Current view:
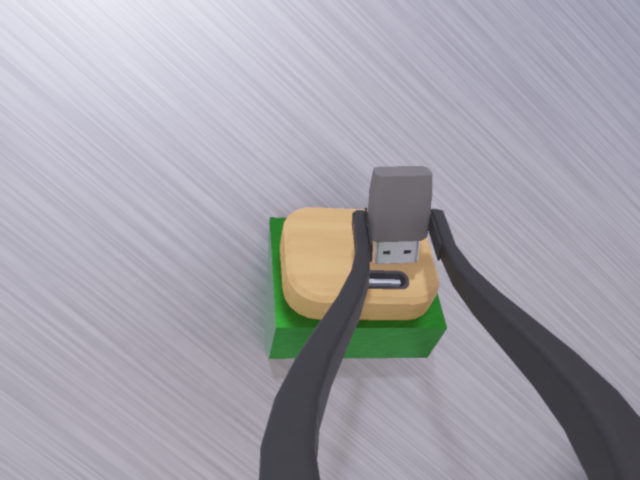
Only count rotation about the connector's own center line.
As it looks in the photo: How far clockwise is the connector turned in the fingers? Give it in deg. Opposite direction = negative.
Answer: -5.5
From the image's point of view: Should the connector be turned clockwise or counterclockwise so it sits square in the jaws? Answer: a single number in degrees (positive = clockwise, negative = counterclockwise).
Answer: 5.5
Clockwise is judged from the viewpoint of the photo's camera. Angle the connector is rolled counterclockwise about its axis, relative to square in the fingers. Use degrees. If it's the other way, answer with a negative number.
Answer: 5.5
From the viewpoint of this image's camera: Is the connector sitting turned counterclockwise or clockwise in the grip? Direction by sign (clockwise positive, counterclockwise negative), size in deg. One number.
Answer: -5.5
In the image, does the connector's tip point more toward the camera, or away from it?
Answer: Away
